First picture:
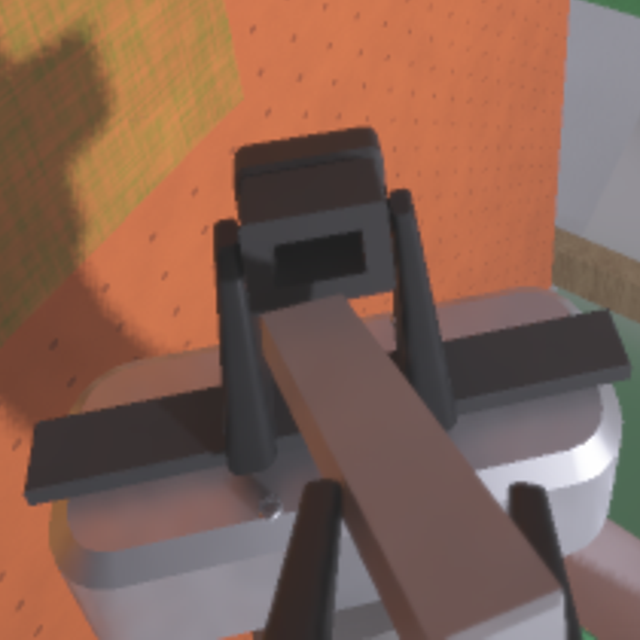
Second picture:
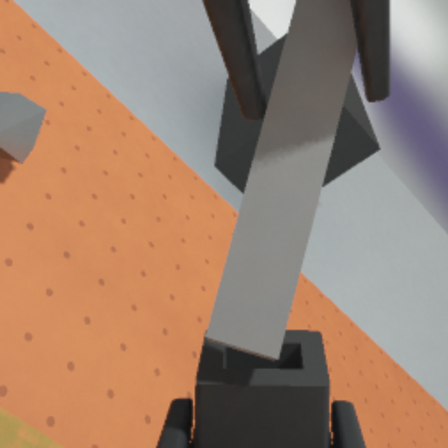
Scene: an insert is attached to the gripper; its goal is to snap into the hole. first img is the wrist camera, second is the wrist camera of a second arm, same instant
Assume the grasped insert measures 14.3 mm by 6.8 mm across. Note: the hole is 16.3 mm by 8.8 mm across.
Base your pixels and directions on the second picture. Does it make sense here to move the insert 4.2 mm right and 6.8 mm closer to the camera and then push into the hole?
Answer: No. That move goes the wrong way. Tilt the insert's rear end 14° left and 11° closer to the camera, pivoting on its leading end. Turn it 5° counterclockwise, as seen from its rear end. Move the insert 4.2 mm right and 6.8 mm farther from the camera. Then guide it straight in.
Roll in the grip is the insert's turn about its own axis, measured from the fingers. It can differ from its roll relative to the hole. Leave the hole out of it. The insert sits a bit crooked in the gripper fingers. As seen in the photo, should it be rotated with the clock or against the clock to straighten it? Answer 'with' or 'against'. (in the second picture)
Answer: with
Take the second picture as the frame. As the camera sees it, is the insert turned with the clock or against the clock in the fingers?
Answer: against
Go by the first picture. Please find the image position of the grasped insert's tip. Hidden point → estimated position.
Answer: [301, 321]
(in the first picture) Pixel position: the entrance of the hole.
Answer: [319, 259]
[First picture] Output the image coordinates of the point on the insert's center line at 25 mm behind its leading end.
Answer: [347, 395]
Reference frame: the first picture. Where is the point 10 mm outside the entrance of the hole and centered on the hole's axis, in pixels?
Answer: [322, 296]
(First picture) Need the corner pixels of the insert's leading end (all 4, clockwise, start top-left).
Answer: [264, 315], [336, 297], [338, 326], [266, 345]
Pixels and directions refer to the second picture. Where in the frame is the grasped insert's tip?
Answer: [242, 345]
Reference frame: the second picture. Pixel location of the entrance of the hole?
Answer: [263, 355]
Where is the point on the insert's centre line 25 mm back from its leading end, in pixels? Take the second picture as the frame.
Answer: [275, 218]
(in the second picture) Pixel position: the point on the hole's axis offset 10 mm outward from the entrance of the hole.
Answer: [263, 309]
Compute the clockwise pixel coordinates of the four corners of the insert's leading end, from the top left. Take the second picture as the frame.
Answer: [213, 330], [274, 349], [273, 360], [208, 340]
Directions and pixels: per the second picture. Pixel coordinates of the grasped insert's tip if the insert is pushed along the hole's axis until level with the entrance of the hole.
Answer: [241, 376]
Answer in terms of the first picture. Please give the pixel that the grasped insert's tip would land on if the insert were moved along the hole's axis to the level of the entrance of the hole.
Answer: [300, 297]
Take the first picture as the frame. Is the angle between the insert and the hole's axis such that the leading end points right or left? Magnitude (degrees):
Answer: 14° left
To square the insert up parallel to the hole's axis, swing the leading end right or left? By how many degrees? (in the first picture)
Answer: 14° right
